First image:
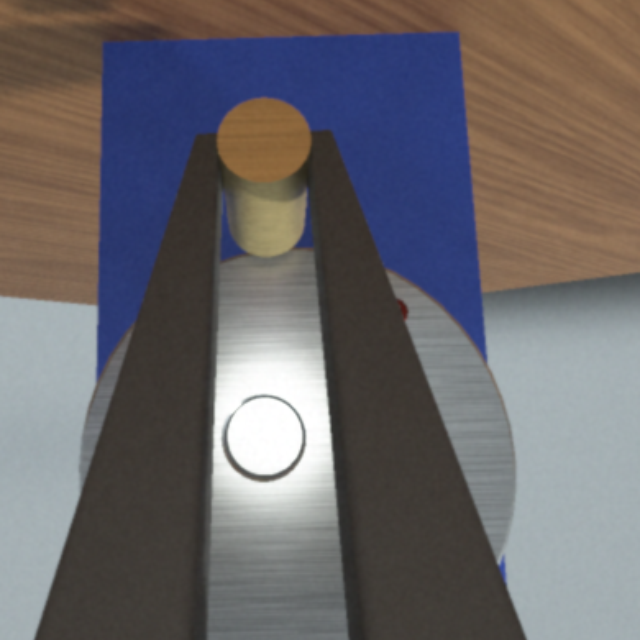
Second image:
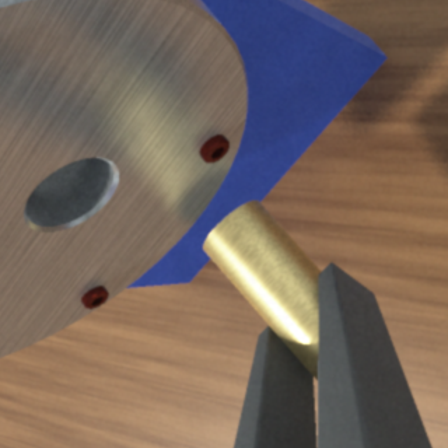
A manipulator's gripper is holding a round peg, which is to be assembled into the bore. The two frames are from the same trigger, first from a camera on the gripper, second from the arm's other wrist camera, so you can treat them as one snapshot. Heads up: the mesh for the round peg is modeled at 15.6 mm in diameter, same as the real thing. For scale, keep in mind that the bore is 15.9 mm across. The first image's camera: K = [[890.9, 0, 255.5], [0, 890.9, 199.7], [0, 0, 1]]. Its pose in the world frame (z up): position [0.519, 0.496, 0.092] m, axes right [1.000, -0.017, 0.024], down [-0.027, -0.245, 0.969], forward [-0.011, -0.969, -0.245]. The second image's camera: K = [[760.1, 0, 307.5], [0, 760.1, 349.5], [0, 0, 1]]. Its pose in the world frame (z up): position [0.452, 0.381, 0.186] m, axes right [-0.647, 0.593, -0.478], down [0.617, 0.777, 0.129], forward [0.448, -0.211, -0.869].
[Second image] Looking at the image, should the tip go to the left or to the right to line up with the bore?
left

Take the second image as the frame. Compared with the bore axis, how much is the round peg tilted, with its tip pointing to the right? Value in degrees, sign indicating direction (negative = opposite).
-4.0

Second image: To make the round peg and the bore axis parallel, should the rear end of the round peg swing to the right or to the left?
left

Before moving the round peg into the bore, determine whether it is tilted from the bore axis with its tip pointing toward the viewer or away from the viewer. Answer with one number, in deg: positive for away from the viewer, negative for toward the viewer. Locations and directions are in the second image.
-6.9

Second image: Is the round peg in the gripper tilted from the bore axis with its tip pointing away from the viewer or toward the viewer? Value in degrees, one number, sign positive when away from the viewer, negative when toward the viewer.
-6.9

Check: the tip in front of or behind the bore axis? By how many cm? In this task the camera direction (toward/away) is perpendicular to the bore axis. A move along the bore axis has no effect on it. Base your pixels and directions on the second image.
3.8 cm behind

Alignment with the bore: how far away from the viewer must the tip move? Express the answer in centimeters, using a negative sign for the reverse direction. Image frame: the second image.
-3.8
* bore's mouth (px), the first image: (264, 437)
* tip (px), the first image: (266, 220)
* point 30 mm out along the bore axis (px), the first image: (262, 439)
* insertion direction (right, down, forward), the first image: [0.02, 0.24, 0.97]
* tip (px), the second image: (231, 226)
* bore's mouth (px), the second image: (73, 196)
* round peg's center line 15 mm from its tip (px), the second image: (277, 278)
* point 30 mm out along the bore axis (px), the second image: (175, 339)
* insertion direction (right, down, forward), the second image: [-0.59, -0.78, 0.21]
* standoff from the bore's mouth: 0.4 cm
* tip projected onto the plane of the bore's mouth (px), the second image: (220, 211)
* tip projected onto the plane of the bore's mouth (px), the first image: (266, 225)
